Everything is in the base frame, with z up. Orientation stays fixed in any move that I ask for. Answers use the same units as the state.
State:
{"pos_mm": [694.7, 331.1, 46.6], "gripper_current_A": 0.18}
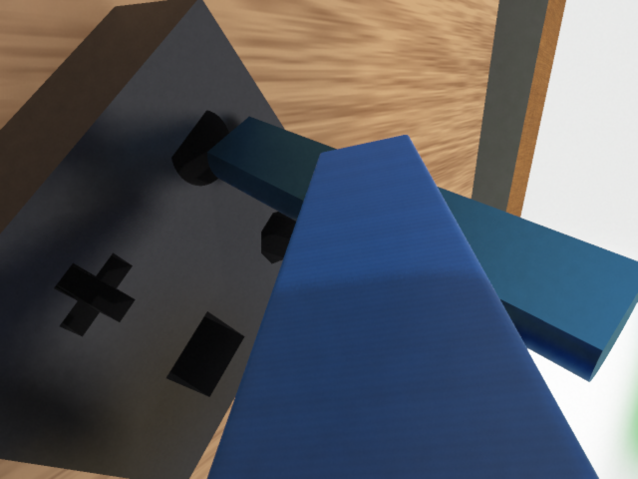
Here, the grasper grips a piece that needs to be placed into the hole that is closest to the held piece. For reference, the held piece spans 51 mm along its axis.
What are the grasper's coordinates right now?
[694.7, 331.1, 46.6]
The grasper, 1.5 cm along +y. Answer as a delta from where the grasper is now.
[0.0, 15.0, 0.0]
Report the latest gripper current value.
0.18 A
